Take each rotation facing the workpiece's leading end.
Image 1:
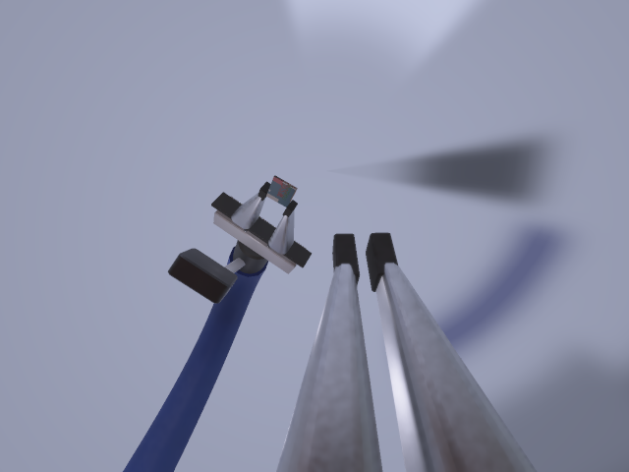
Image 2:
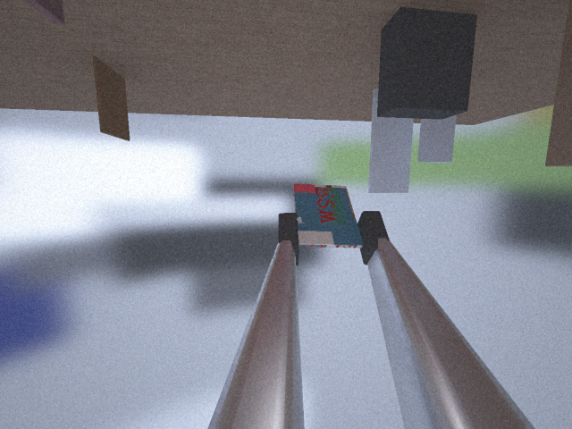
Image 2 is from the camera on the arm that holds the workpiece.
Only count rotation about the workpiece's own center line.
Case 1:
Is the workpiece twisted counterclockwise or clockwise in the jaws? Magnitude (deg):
Counterclockwise, 6 deg
